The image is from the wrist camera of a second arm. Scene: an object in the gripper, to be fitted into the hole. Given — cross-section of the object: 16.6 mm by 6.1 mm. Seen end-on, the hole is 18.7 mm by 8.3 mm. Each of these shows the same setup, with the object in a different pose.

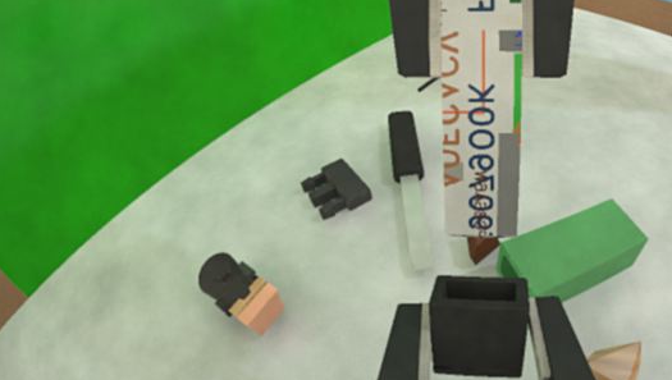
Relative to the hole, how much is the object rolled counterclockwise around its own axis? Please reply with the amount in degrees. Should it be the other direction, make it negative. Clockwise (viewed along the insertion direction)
0
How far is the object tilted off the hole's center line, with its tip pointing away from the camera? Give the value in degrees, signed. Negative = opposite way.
0
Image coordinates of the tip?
[481, 233]
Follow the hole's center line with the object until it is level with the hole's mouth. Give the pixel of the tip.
[480, 290]

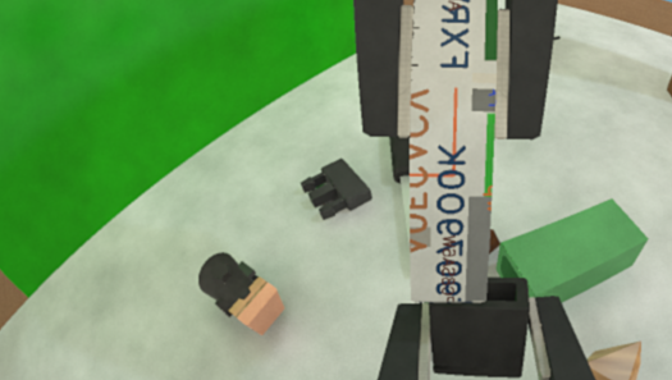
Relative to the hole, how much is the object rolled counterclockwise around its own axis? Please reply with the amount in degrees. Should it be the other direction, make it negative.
10
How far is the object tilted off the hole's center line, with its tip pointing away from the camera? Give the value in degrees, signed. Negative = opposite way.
-7
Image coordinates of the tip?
[448, 298]
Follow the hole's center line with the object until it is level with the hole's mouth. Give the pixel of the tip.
[448, 315]

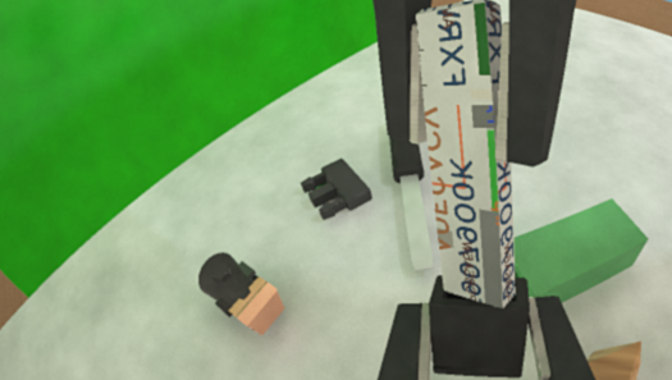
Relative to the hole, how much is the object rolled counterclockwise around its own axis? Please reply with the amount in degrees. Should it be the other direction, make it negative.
-28
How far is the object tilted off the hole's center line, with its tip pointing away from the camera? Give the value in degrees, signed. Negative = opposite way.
0
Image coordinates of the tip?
[479, 295]
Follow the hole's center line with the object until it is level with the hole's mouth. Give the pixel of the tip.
[478, 301]

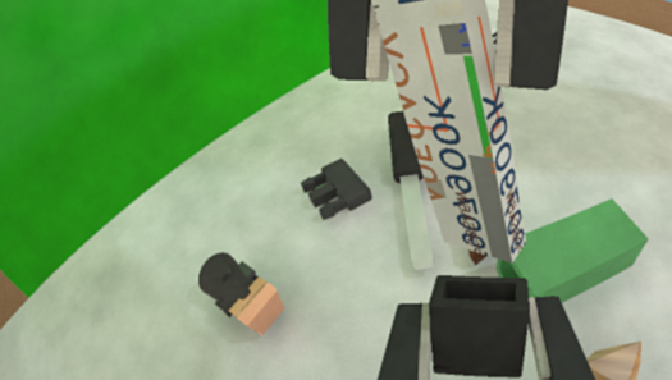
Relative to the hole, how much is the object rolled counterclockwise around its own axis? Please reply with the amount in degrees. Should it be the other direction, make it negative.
-29
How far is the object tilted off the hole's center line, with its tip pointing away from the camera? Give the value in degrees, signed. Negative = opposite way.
16
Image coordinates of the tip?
[484, 245]
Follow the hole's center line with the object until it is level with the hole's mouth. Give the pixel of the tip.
[483, 316]

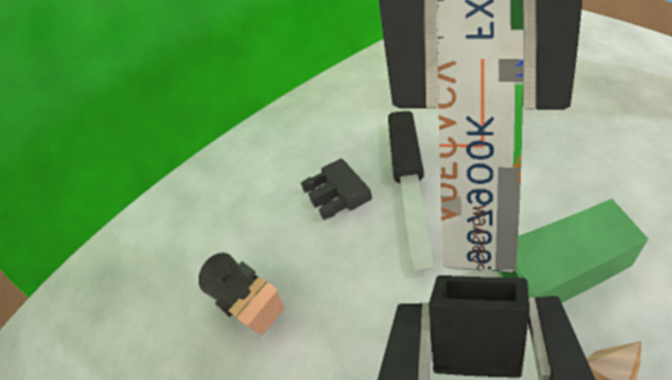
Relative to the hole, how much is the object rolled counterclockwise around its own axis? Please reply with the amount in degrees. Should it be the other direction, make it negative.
-1
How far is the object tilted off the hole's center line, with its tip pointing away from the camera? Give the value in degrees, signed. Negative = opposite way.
0
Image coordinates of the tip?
[480, 265]
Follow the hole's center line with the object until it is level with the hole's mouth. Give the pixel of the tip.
[479, 302]

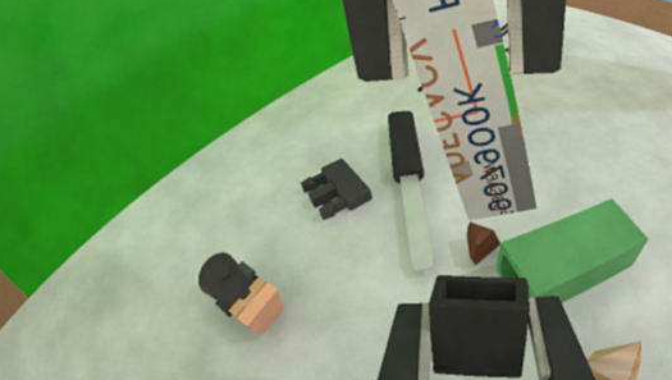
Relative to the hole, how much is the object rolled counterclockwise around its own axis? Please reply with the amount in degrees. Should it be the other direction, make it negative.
1
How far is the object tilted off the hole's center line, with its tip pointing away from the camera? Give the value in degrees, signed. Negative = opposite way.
22
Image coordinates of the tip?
[502, 208]
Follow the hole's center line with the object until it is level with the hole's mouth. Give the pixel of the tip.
[499, 281]

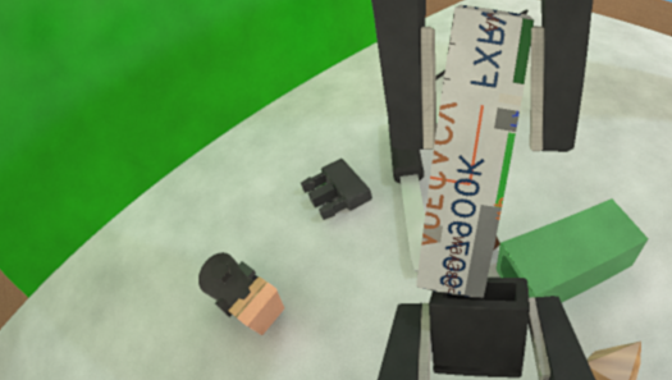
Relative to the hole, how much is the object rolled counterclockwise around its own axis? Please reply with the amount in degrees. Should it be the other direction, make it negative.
2
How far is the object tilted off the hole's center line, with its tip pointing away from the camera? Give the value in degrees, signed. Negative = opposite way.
-1
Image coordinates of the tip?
[450, 289]
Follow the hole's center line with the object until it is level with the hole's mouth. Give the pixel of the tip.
[450, 294]

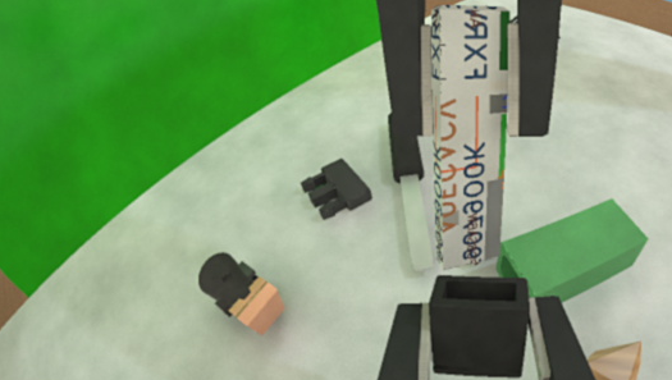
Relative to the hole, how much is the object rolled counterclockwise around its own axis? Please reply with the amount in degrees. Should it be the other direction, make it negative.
28
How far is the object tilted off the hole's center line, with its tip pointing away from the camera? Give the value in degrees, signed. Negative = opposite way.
6
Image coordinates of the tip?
[467, 259]
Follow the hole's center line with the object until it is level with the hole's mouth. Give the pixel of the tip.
[467, 268]
